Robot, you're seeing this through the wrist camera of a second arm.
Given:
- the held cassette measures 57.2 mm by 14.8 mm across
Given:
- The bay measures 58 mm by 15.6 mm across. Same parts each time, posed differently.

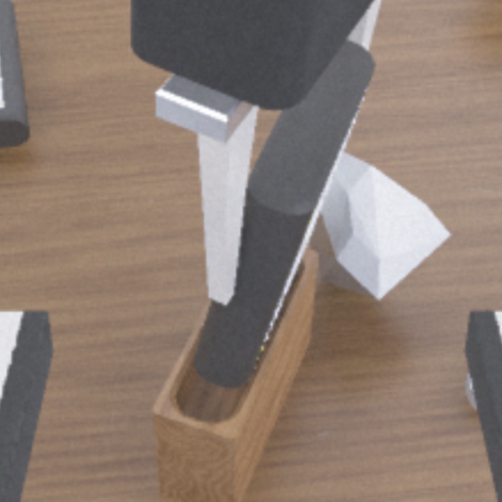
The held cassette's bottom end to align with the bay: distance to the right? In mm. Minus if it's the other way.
-3

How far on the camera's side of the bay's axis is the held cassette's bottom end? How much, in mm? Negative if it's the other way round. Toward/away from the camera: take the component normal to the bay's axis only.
-6

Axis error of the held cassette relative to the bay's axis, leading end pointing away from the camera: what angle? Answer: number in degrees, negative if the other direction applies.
2.5

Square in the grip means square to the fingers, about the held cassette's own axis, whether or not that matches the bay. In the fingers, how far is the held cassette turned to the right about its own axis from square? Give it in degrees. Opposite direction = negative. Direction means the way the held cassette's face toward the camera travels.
7.3

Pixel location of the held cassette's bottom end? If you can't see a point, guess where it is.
(251, 301)

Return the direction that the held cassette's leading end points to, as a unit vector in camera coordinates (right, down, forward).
[-0.21, 0.61, 0.77]

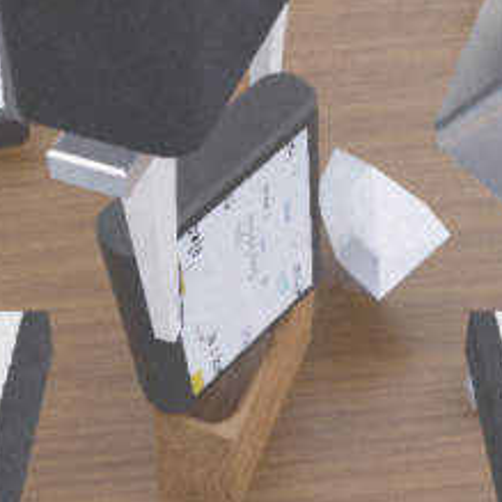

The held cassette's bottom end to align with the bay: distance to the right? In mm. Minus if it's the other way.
1

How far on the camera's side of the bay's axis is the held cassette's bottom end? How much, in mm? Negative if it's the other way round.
5

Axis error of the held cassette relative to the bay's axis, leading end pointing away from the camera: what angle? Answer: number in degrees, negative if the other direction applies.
6.1

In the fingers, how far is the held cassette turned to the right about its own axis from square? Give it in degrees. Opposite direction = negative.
-22.4

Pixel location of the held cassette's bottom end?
(234, 331)

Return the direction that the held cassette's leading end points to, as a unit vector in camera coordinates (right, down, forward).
[0.06, 0.57, 0.82]

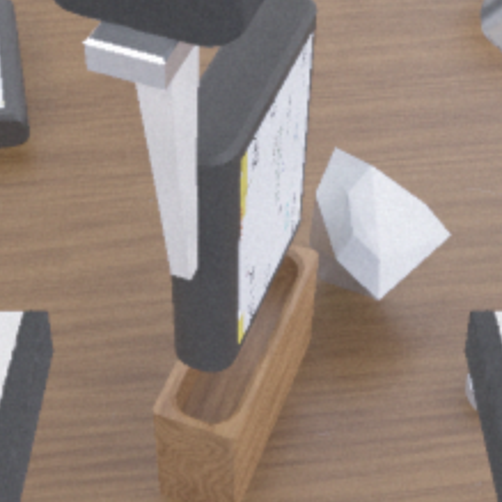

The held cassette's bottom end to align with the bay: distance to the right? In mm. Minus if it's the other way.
0

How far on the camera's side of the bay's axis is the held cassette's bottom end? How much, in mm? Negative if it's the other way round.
0

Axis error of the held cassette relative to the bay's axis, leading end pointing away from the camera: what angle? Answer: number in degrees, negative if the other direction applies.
0.0

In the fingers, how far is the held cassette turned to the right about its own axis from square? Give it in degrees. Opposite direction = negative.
0.0

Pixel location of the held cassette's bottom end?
(241, 284)

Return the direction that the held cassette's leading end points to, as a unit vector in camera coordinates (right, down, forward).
[-0.02, 0.65, 0.76]

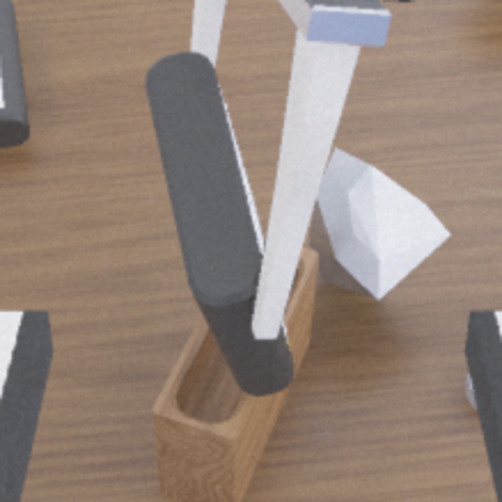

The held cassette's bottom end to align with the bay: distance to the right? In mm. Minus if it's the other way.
-1

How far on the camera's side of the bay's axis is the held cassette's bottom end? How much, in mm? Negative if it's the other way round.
-4

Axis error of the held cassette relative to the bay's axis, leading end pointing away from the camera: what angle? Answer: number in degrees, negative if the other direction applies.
19.3

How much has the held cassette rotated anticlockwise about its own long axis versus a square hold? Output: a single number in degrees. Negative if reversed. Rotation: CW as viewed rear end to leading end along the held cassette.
-7.1

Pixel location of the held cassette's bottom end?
(245, 289)

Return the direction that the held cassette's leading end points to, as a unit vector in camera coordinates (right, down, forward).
[0.12, 0.37, 0.92]

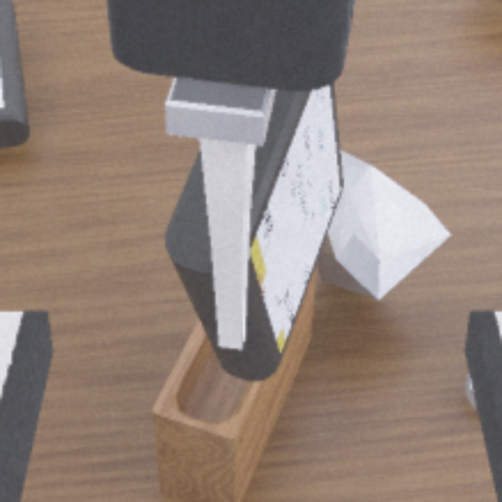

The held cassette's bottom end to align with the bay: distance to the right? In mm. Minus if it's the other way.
-10

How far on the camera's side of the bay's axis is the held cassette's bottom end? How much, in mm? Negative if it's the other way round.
4

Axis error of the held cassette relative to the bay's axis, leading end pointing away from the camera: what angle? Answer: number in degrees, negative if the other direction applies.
18.7

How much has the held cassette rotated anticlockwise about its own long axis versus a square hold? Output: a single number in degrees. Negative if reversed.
-12.5

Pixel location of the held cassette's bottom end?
(282, 268)

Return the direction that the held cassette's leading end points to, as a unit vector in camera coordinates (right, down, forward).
[0.11, 0.38, 0.92]

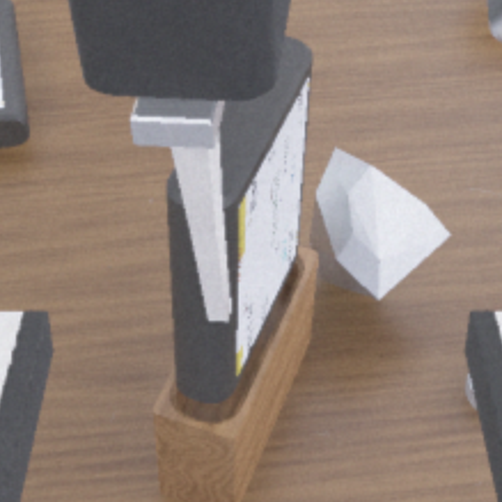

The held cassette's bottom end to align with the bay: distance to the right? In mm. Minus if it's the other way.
0

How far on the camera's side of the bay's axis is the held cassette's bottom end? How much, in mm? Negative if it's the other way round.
0

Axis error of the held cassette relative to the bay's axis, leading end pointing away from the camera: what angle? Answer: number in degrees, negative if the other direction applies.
-0.3

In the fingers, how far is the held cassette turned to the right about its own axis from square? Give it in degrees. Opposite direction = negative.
-13.4

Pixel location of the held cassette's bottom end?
(239, 316)

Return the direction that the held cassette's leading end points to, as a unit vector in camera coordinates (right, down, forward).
[-0.03, 0.66, 0.75]

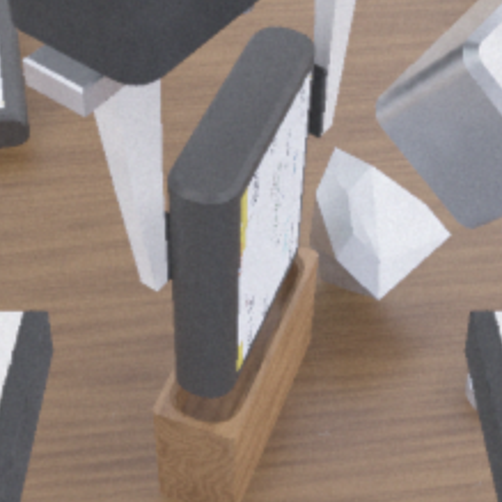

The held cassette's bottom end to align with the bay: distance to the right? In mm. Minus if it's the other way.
0

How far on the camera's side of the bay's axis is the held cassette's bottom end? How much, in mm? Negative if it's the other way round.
0

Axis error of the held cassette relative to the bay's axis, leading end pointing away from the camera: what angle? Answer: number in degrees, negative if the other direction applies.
-0.1

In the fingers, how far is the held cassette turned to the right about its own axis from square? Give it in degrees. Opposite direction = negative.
16.2

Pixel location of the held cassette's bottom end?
(240, 310)

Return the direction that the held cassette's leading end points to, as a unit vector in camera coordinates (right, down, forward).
[-0.03, 0.66, 0.75]

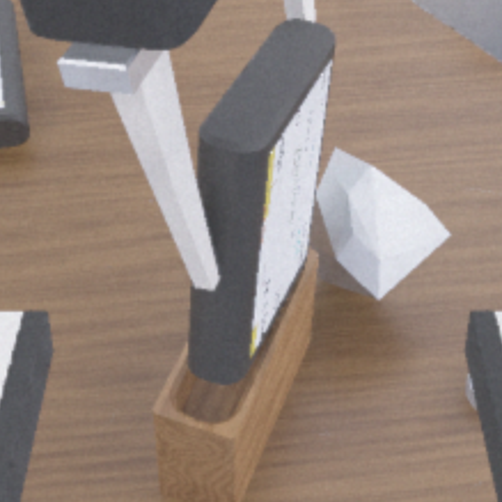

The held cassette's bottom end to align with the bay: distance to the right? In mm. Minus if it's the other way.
-2

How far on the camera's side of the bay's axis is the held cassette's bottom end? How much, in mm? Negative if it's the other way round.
-1

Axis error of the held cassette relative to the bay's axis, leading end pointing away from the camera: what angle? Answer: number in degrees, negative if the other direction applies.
-9.1

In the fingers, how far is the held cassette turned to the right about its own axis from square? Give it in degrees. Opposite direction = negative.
0.0

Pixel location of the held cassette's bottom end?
(250, 310)

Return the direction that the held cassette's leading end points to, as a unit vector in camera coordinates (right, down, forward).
[-0.07, 0.76, 0.64]
